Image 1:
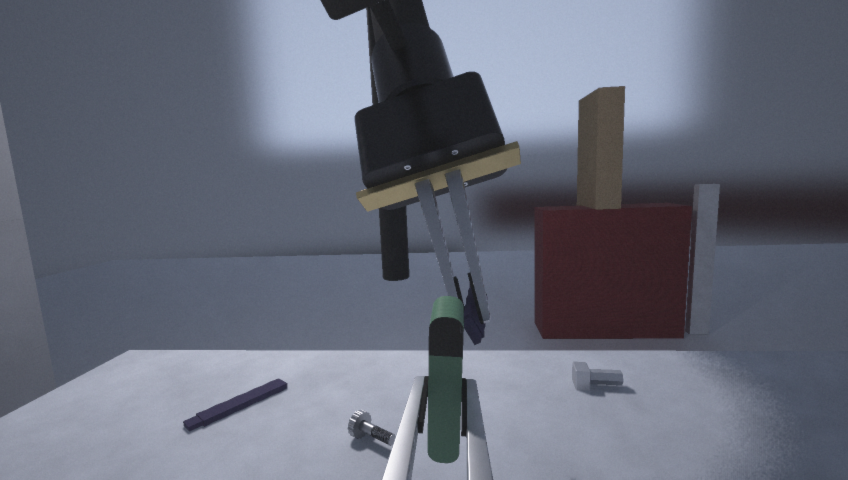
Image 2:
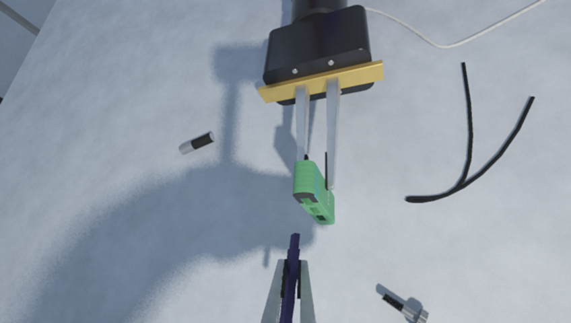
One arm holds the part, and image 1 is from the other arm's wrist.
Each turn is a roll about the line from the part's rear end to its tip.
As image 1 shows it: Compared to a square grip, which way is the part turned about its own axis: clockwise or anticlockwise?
anticlockwise
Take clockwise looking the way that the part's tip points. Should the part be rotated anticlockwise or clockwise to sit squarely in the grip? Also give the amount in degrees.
14° anticlockwise
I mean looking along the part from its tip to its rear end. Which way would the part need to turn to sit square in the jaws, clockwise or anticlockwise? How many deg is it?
14° clockwise
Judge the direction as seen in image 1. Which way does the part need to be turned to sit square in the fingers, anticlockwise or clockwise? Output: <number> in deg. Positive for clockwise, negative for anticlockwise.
14
